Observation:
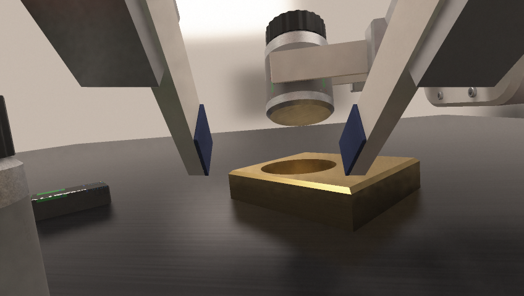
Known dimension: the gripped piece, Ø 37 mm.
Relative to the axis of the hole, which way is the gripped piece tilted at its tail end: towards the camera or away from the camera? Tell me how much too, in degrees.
away, 22°

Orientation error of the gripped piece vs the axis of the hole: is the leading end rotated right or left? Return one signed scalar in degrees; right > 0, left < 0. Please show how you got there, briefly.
Leading end at (300, 116)
50 mm back along its center line: (295, 37)
If it were straight, that would be at (292, 21)
The difference has a component of 1.7 px right
At about 1.81 px/mm, that's 1.7 / 1.81 = 0.9 mm
Its tail end leans asin(0.9 / 50) = 1° that way, so its leading end points left
Final answer: -1

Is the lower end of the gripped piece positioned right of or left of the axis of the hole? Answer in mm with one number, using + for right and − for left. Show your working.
Leading end at (300, 116), hole at (298, 165)
Gap along the axis ≈ 26.5 mm
Pushed straight in, it lands at (303, 163)
Its miss has a component of 5.7 px right
Scale that way ≈ 1.83 px/mm
Offset = 5.7 / 1.83 = 3.1 mm
Final answer: +3.1
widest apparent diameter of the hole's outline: 76 px
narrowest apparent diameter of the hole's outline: 15 px
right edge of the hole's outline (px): (336, 163)
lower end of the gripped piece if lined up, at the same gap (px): (294, 117)
